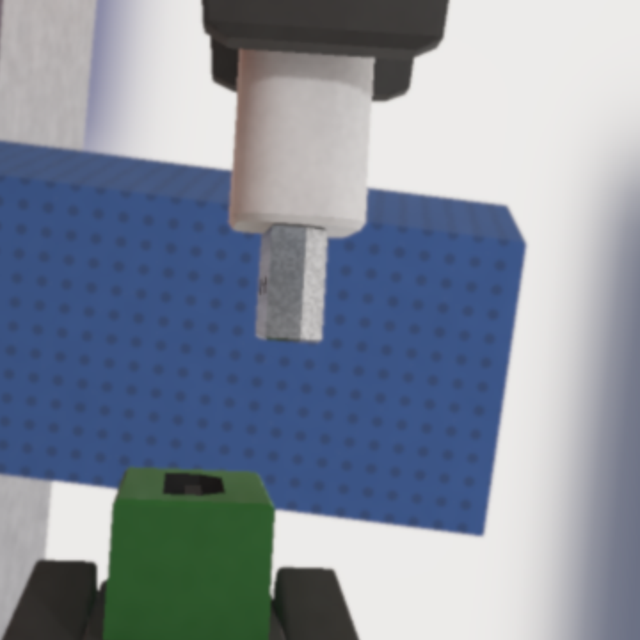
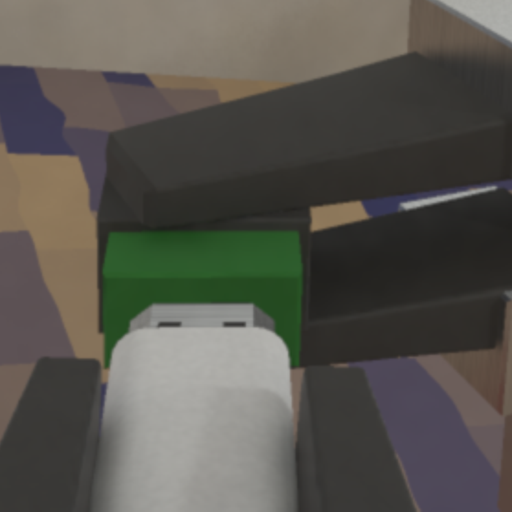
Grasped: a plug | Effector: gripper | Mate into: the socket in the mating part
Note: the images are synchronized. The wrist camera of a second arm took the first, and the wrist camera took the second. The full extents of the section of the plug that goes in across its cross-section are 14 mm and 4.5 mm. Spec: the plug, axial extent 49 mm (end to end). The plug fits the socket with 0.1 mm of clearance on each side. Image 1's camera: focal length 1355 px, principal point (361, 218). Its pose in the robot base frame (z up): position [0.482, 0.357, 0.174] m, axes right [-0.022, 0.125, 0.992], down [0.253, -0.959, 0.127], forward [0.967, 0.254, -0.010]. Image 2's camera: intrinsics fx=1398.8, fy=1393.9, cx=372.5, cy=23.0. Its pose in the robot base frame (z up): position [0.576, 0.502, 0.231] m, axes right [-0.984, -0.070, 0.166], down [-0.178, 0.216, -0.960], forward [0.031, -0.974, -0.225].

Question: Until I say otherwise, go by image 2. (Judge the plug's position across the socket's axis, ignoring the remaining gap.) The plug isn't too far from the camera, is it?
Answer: No, it isn't.
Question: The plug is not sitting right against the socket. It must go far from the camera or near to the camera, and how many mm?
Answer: Far from the camera, by 7 mm.
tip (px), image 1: (287, 340)
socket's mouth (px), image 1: (193, 483)
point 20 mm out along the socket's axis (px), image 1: (209, 234)
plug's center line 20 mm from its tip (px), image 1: (301, 96)
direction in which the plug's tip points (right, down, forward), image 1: [-0.05, 1.00, -0.08]
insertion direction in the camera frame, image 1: [-0.05, 1.00, -0.08]
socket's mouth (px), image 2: (202, 322)
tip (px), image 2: (202, 323)
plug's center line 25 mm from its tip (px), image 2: (196, 480)
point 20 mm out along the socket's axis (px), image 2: (198, 431)
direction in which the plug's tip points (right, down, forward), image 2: [-0.09, -0.31, 0.94]
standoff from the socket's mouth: 12 mm
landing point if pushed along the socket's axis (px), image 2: (204, 266)
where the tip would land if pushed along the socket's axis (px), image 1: (279, 487)
